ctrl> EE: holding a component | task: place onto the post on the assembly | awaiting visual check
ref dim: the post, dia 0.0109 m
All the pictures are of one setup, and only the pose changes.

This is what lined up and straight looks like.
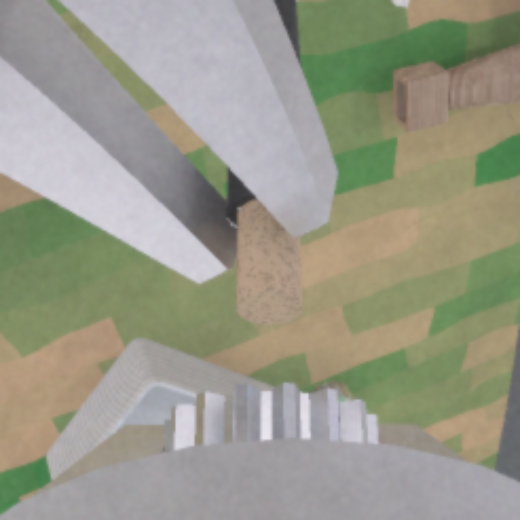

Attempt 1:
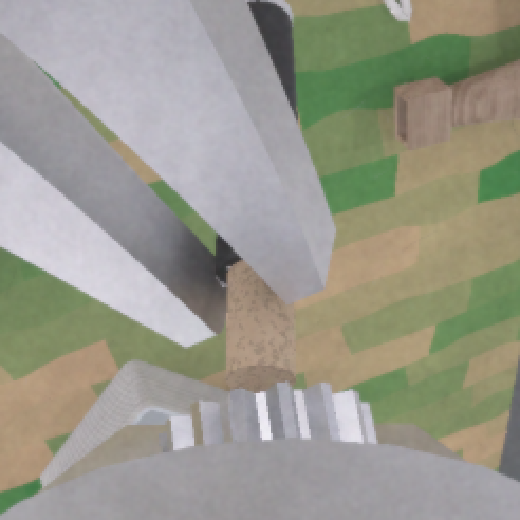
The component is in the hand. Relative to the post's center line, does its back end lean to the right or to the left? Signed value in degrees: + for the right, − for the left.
+8
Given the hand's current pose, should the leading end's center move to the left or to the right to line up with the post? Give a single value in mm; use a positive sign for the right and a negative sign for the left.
-1
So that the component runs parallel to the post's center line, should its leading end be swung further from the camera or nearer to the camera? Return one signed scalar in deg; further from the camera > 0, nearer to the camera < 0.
0

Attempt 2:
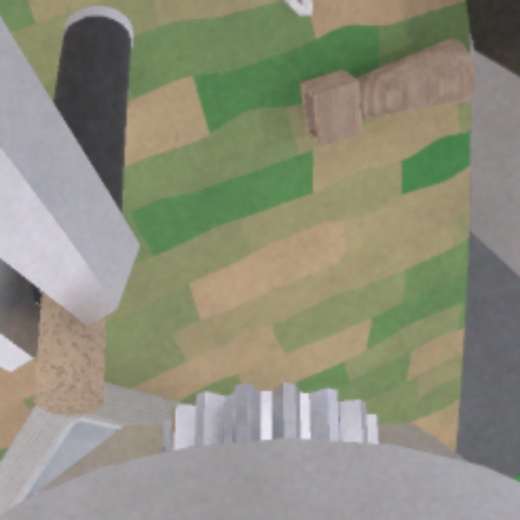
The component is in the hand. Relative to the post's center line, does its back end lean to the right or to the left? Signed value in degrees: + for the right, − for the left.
-4
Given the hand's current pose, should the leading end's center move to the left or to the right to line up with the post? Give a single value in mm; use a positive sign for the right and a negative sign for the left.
-31

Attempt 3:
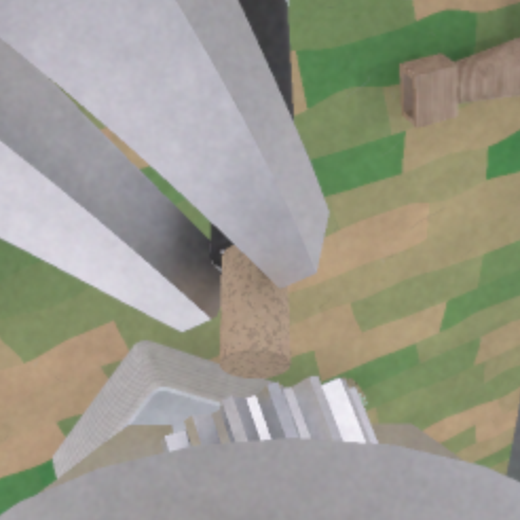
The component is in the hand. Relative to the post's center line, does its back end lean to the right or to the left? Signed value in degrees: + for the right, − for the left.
+18
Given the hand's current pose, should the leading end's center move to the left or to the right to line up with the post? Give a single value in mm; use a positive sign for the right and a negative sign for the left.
0
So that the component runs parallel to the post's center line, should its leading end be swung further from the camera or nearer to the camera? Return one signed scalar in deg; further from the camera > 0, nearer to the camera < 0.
0
